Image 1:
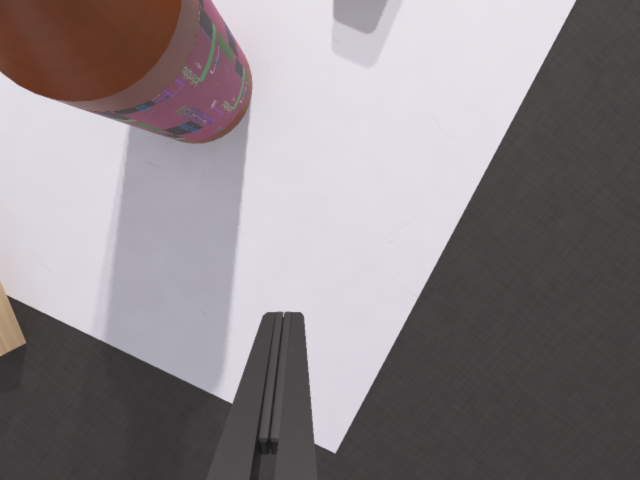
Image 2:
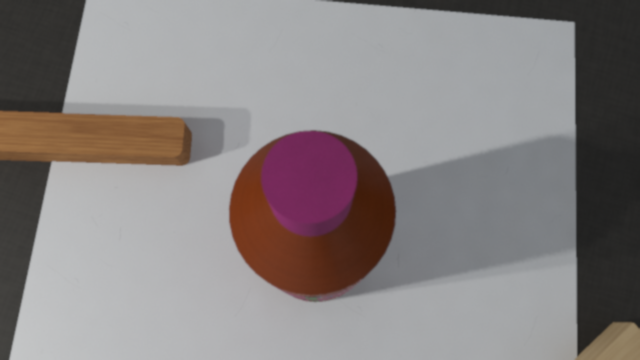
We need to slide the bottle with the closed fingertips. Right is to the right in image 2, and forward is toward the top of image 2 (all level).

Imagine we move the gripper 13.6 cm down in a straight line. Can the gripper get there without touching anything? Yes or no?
Yes
